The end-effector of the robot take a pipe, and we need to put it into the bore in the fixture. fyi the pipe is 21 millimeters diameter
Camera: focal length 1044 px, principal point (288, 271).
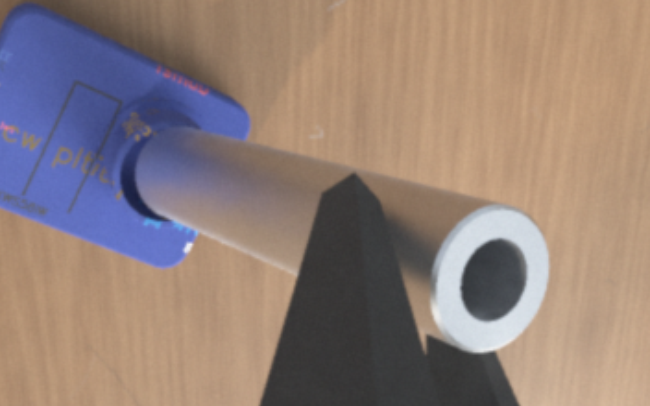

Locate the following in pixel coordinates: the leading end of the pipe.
(179, 172)
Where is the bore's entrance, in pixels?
(168, 176)
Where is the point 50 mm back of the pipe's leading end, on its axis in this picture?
(284, 208)
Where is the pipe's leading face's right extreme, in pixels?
(220, 166)
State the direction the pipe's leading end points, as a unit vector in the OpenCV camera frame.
[-0.48, -0.22, 0.85]
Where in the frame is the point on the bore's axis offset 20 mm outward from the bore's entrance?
(187, 204)
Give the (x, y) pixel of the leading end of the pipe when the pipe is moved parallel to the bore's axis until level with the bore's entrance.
(175, 167)
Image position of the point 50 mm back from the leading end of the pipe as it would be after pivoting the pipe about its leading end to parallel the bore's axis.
(237, 254)
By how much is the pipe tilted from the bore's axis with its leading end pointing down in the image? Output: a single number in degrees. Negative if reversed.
9
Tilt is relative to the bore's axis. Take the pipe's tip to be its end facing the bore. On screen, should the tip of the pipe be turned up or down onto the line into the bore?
up
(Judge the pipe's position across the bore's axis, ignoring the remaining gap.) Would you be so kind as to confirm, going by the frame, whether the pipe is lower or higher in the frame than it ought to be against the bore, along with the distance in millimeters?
Higher, 2.0 mm
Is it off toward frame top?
Yes
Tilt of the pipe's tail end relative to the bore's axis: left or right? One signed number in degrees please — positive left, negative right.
-11
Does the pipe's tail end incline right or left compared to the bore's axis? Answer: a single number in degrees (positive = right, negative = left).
11
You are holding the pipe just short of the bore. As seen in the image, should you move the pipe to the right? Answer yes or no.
No
